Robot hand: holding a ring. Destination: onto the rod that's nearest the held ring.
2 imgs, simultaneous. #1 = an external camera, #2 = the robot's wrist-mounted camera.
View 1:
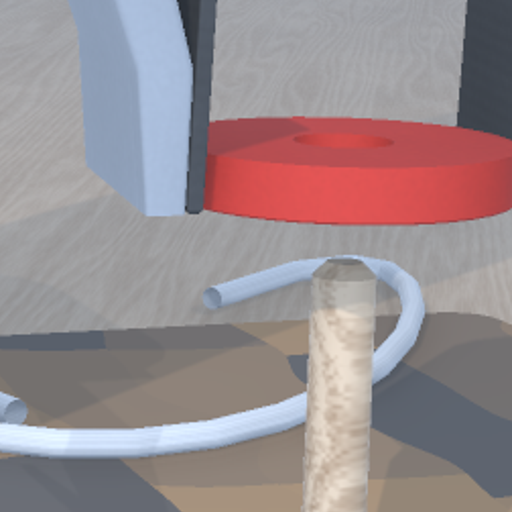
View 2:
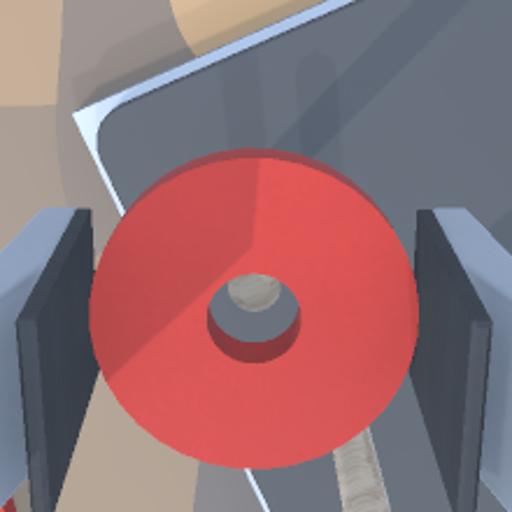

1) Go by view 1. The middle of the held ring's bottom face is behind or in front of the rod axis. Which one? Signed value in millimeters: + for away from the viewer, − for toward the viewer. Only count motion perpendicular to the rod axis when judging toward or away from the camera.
1

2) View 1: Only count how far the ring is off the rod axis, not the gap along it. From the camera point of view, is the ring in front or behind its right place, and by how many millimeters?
Behind, 1 mm

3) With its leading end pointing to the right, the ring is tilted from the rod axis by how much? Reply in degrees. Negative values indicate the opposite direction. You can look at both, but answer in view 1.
0
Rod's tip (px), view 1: (344, 261)
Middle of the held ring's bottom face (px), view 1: (341, 195)
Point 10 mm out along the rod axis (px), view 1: (348, 177)
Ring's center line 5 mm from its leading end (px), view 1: (343, 153)
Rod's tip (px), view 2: (254, 290)
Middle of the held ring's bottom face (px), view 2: (254, 300)
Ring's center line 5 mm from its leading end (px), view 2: (254, 314)
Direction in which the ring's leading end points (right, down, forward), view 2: [0.00, -0.19, 0.98]
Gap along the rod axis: 8 mm
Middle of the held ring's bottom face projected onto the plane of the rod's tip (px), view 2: (253, 280)
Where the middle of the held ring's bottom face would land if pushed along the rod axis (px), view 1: (339, 259)
